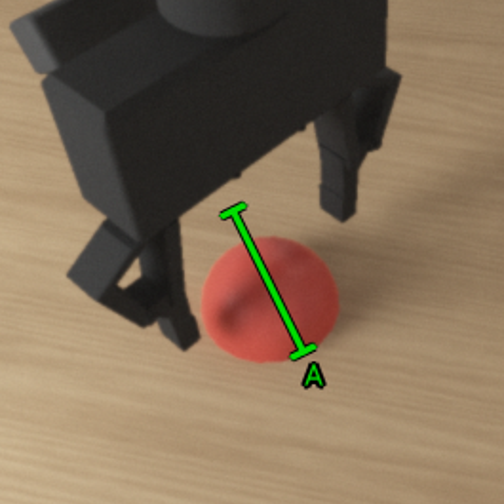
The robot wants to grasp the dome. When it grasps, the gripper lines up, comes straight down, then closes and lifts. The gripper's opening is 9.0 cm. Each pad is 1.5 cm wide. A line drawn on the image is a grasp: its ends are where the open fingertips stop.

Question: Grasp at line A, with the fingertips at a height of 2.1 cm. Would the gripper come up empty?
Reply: Yes
